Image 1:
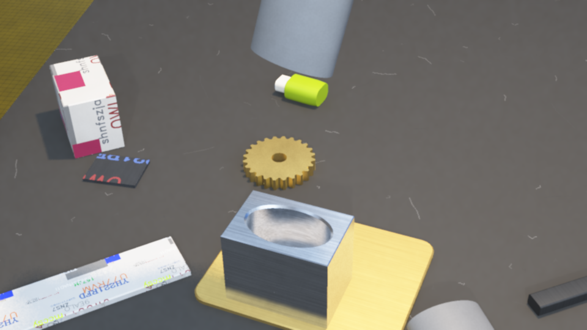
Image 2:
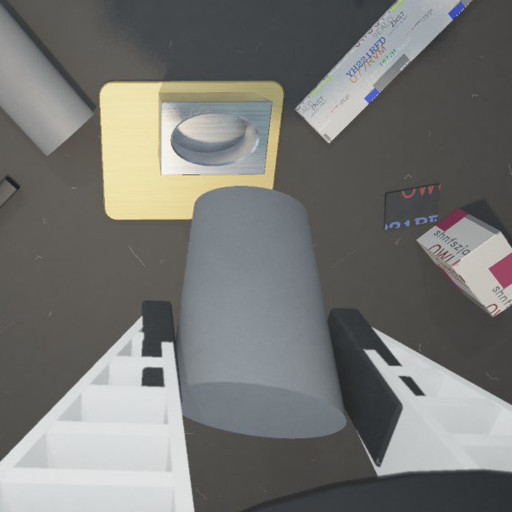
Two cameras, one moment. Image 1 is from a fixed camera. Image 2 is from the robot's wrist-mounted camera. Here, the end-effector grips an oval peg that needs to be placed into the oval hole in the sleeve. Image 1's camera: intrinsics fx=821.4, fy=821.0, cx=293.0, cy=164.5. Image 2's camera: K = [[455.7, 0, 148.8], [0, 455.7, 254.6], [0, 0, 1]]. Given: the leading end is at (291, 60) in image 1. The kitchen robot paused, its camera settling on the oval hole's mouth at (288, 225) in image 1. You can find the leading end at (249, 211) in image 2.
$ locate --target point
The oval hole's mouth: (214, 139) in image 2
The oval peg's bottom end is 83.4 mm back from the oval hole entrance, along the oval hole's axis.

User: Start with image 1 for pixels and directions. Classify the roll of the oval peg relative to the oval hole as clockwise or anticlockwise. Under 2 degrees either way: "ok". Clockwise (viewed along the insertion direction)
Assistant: clockwise

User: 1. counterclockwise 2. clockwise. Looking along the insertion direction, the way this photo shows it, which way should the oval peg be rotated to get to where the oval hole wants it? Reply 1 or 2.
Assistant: 1

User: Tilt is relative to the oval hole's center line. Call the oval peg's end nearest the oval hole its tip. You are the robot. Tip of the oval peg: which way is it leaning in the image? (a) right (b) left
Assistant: b

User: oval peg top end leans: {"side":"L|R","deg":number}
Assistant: {"side":"R","deg":15}

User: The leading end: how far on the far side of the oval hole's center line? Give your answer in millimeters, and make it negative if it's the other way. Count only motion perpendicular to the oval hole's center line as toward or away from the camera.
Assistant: 5.6

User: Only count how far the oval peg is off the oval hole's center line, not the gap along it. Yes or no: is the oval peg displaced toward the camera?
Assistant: No

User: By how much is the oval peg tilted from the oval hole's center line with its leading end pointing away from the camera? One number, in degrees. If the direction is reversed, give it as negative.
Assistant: -10

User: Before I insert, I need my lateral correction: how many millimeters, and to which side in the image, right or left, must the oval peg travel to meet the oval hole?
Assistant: 2.9 mm, left

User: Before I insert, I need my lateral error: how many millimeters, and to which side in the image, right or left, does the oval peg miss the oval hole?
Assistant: 2.9 mm, right
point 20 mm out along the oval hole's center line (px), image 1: (287, 192)
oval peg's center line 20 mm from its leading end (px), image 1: (303, 13)
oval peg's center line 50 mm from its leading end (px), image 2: (253, 333)
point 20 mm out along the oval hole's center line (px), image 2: (221, 148)
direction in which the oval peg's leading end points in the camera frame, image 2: [0.15, -0.65, 0.75]
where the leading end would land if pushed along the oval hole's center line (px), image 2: (213, 152)
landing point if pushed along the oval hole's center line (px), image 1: (294, 217)
